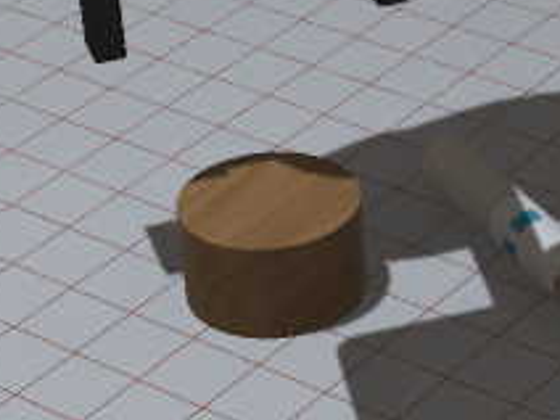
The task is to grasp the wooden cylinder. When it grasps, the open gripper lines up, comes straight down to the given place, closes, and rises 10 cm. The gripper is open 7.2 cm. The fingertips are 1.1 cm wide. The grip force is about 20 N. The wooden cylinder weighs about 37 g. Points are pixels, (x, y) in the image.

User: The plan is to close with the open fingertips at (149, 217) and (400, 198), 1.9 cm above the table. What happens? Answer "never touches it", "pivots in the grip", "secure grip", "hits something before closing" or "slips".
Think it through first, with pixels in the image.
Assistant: Way in: clear.
The fingers overlap it by 1.1 cm from their tips.
Width at the pads: 4.8 cm
Once gripped, the pads press on it about 15° from head-on.
Weight: about 37 g
Center of mass: (272, 243), 1.3 cm horizontally from the middle of where it's gripped
The pads can hold that.
Answer: secure grip
